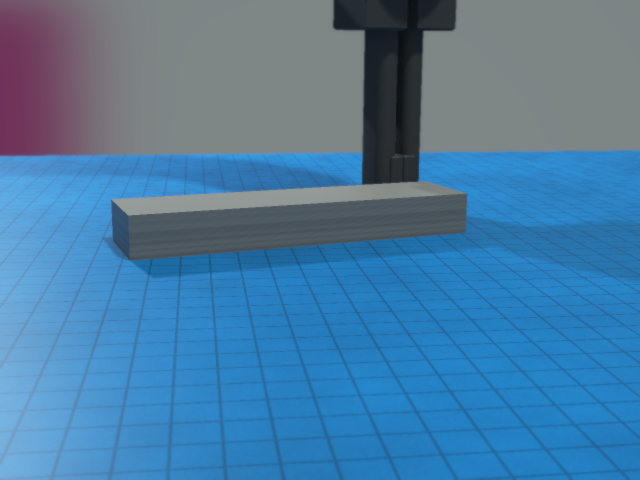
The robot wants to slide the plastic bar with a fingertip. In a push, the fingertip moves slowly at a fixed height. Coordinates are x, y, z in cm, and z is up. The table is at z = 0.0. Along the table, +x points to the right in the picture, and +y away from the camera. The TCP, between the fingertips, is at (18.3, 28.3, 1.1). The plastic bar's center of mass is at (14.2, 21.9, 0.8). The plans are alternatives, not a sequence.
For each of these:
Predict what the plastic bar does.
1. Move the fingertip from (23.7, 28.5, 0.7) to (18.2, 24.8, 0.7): It slides along with almost no turn.
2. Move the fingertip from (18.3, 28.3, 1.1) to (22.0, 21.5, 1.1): It slides, and turns clockwise by about 35° (seen from above).
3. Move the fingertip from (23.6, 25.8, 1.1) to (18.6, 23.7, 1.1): It slides along with almost no turn.
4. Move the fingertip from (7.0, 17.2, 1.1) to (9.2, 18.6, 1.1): It slides along with almost no turn.
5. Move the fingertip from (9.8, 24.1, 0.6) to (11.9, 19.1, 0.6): It slides, and turns counterclockwise by about 35° (seen from above).
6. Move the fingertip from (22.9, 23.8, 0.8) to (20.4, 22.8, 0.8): It slides along with almost no turn.
